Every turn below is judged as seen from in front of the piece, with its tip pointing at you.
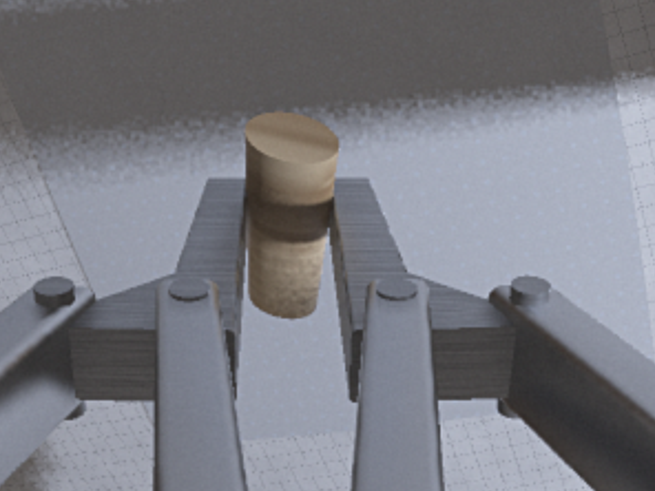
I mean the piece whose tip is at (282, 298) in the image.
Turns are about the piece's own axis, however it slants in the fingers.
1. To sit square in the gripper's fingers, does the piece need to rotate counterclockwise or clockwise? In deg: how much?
clockwise, 14.8°

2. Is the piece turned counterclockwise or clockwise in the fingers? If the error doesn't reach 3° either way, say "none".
counterclockwise
